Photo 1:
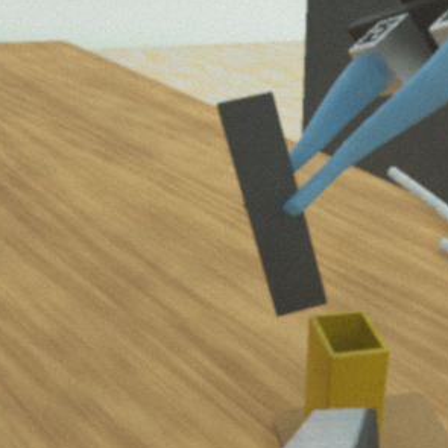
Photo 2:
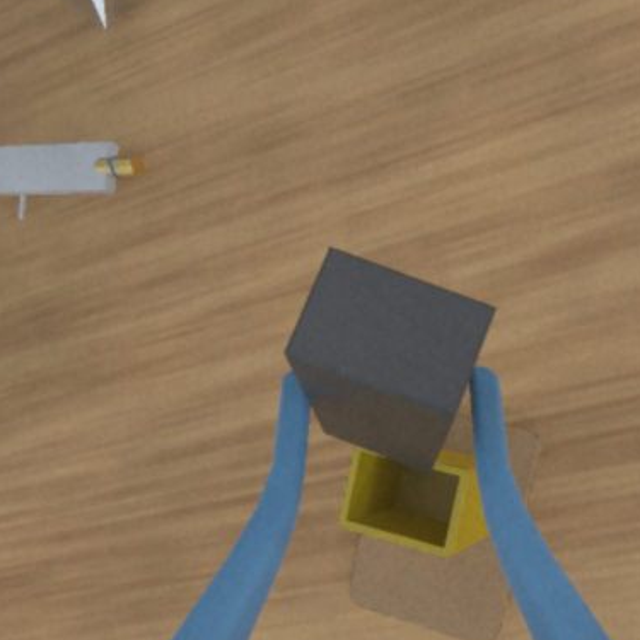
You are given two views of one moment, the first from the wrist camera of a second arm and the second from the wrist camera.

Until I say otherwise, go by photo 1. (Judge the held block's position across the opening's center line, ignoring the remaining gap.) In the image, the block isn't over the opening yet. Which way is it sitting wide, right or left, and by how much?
Left, 14.9 mm
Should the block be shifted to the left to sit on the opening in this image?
No
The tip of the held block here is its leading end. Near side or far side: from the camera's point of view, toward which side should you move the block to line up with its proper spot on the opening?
Far side
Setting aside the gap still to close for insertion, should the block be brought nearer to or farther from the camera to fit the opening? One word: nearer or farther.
farther
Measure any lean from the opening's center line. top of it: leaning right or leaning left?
left
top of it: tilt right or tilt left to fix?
right
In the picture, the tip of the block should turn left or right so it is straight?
left
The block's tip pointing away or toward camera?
toward
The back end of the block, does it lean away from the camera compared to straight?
Yes
